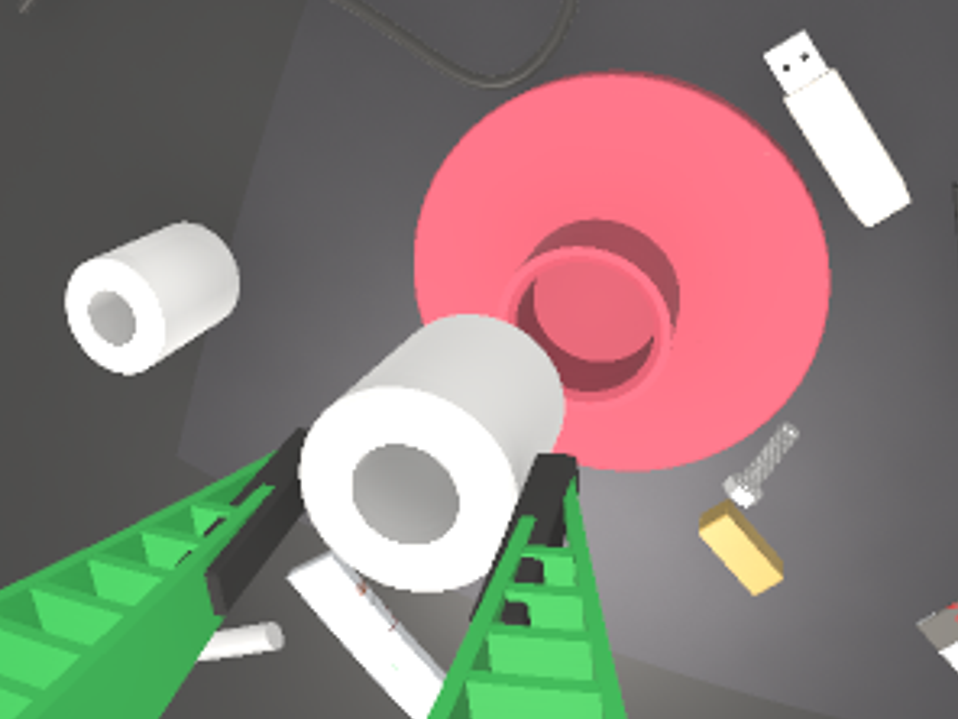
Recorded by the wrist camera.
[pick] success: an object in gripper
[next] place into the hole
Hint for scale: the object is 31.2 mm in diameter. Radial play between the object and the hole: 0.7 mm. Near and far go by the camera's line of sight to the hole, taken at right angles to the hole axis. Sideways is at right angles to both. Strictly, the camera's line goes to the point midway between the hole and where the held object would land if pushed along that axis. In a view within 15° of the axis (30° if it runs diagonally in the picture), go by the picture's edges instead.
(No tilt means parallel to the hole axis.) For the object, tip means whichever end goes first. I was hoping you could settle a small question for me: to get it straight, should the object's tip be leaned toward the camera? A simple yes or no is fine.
Yes
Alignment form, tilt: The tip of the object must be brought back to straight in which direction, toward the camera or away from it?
The tip must be brought back 5° toward the camera.
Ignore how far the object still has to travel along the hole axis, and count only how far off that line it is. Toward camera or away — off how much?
3.7 mm toward the camera.
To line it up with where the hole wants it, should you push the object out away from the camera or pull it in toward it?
Push out
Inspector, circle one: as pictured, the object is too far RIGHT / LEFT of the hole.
Left
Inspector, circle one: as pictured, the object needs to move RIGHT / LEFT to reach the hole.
Right
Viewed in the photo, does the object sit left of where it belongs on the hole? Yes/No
Yes
